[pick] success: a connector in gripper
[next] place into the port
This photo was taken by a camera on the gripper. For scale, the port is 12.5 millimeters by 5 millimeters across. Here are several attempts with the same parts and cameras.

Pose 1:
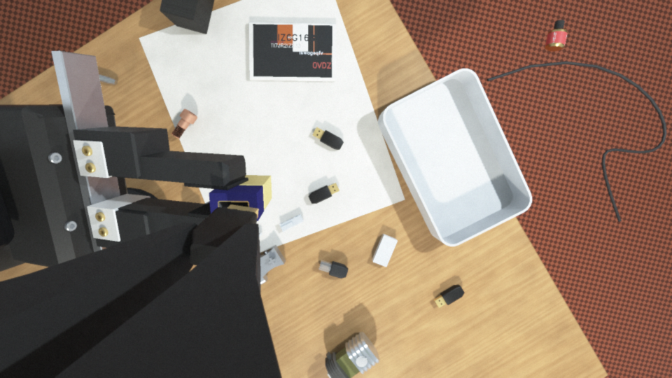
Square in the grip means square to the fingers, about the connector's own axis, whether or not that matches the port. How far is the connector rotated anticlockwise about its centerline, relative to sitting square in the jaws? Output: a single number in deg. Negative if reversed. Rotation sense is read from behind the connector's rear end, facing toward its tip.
-8

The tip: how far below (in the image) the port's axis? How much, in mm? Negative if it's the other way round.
1.6

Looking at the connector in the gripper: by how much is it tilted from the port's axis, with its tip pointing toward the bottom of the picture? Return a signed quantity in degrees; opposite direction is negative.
0

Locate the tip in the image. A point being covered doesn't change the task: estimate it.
(244, 211)

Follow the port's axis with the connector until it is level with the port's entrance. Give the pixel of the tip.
(244, 210)

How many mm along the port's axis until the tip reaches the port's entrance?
0.7 mm

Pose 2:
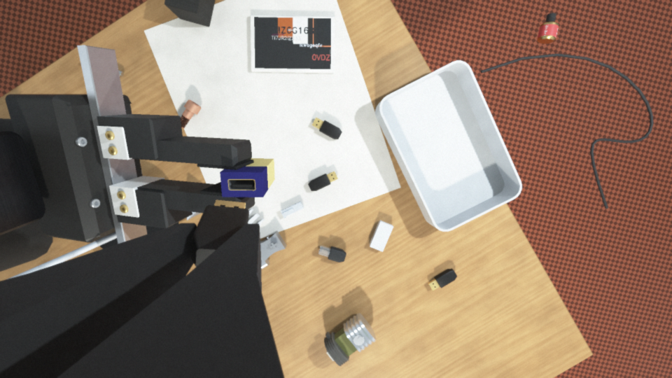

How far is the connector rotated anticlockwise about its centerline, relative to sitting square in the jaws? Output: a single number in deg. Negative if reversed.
-10

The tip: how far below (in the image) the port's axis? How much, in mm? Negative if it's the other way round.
3.1

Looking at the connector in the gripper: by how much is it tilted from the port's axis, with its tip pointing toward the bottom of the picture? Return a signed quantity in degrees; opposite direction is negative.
-4

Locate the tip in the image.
(230, 205)

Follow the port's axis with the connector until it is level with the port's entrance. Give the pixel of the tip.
(243, 190)

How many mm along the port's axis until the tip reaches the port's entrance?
21.3 mm
